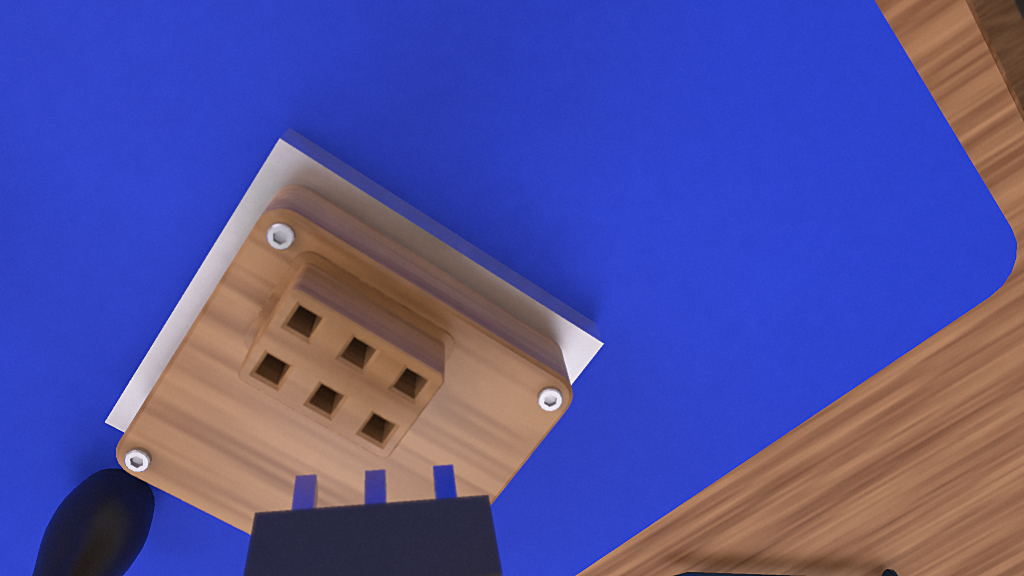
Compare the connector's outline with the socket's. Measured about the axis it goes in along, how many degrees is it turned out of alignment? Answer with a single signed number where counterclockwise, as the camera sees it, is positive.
+35 degrees

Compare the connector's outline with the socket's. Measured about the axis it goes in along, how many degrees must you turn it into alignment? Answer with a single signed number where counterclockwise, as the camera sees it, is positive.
-35 degrees

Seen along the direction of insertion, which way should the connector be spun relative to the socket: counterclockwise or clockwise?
It should be spun clockwise.

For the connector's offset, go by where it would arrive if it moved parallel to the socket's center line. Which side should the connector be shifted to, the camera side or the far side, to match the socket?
The camera side, 13.7 mm.

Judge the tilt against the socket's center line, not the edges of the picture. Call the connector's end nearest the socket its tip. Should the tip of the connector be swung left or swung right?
It should be swung right.

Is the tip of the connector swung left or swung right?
It's swung left.

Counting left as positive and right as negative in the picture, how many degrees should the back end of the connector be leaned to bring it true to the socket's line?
5°

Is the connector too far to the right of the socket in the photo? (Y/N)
Y

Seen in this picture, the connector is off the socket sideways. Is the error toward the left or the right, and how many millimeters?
Toward the right, 10.8 mm

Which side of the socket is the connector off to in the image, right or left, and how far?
Right, 10.8 mm

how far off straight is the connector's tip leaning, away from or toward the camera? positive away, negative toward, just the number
-3°
